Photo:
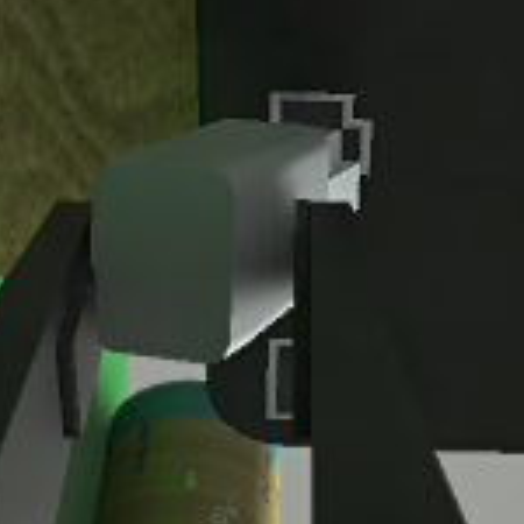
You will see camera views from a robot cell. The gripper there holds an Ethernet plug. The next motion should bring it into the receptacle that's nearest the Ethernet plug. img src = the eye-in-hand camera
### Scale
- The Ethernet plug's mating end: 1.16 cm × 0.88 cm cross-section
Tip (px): (309, 180)
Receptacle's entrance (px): (310, 146)
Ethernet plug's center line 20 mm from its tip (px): (251, 212)
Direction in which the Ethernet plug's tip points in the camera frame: [0.27, -0.20, 0.94]
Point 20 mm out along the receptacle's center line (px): (307, 254)
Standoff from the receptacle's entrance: 10.7 mm
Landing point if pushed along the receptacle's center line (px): (310, 125)
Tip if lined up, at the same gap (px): (309, 201)
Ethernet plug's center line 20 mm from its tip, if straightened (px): (306, 300)

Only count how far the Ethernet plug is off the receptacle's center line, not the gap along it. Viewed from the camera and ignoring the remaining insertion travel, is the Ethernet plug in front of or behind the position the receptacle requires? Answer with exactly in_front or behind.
in_front

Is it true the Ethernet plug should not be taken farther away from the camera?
No

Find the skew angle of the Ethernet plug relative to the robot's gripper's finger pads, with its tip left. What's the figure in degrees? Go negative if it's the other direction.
-16

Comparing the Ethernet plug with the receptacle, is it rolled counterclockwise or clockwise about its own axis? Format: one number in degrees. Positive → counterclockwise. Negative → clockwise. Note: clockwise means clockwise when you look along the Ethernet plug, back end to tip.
3

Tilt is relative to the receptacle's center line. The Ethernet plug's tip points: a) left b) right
b

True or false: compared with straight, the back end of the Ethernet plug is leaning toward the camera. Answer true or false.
true
